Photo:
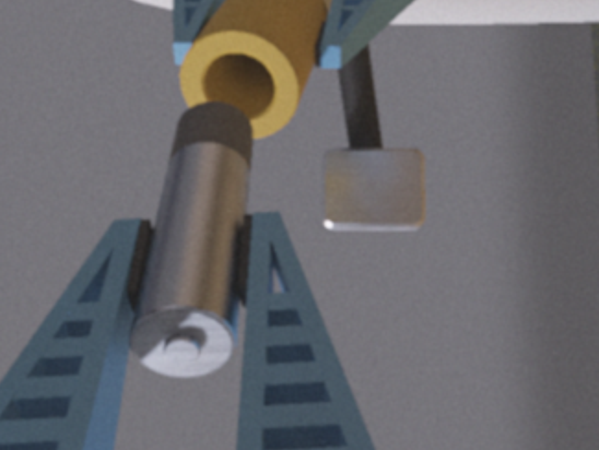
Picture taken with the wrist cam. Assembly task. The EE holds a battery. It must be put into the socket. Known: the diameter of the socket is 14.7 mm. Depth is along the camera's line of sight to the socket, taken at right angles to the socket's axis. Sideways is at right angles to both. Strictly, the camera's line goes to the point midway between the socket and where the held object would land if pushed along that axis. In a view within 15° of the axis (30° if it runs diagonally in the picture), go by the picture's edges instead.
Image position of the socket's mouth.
(239, 86)

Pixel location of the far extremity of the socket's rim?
(224, 113)

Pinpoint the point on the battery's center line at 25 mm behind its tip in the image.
(201, 221)

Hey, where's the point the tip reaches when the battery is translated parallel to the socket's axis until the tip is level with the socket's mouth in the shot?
(236, 93)

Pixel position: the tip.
(215, 132)

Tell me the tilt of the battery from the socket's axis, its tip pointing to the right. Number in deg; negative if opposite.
-11

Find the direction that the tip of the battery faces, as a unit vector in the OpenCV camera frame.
[-0.06, -0.55, 0.84]

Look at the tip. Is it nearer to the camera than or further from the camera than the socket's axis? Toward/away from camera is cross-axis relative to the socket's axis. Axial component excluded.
Further

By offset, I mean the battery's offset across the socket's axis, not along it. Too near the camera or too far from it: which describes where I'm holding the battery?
Too far from it.

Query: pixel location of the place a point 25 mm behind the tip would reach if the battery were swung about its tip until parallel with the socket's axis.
(171, 211)

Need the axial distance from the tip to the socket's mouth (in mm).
16.0
